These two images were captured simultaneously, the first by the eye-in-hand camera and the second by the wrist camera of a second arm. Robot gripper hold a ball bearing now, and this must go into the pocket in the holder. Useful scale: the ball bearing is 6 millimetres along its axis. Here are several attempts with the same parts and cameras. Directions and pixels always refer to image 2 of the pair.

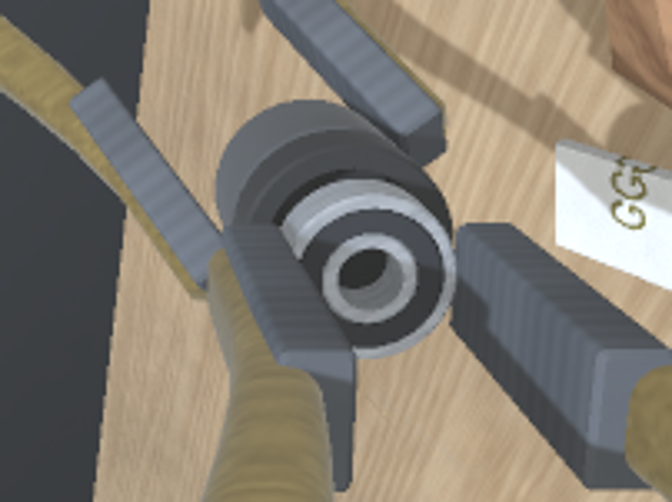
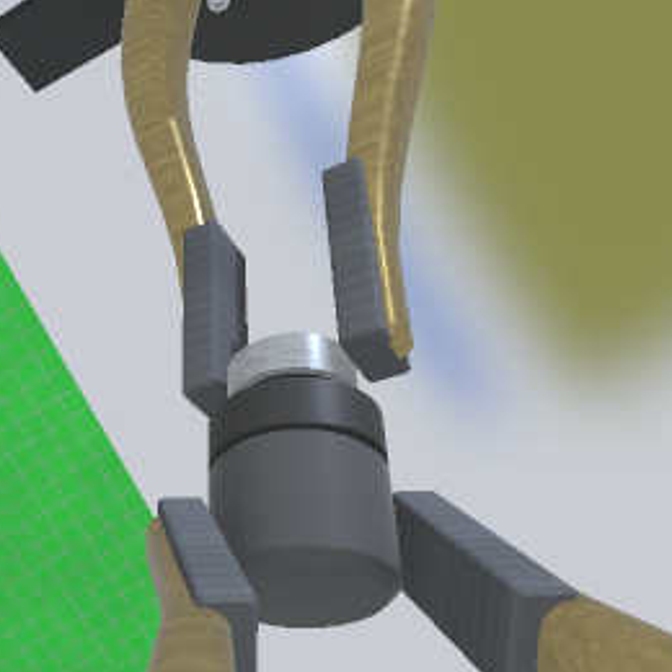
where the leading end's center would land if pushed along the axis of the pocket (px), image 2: (293, 425)
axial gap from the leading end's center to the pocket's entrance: 3 mm

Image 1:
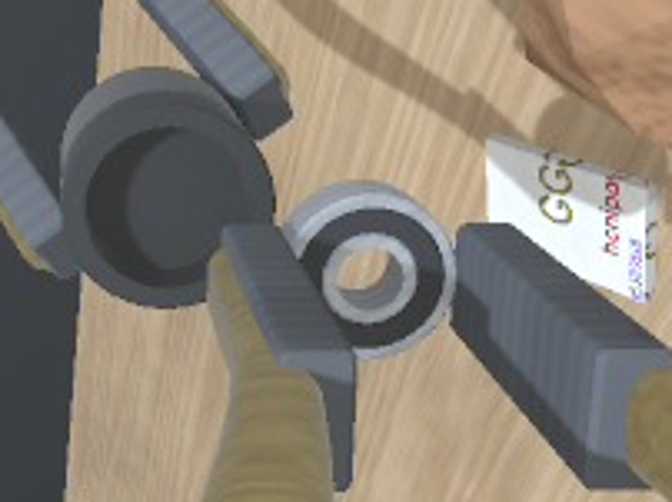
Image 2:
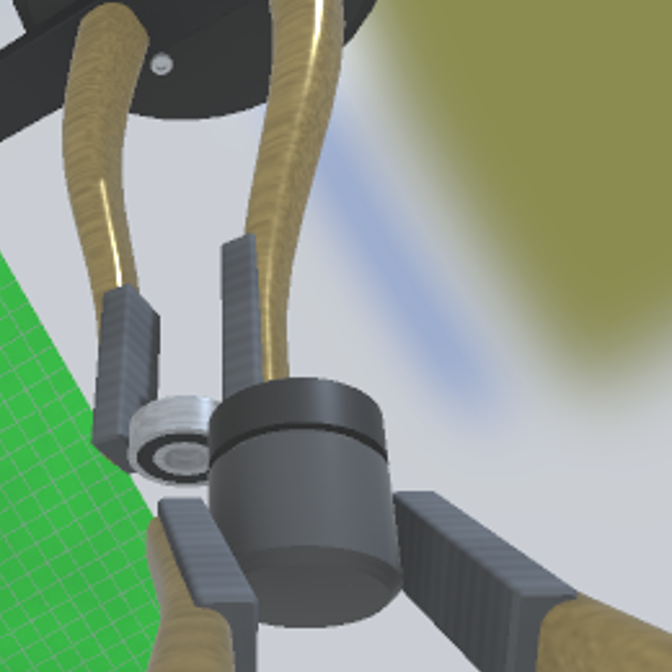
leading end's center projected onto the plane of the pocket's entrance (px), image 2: (184, 474)
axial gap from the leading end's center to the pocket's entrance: 3 mm
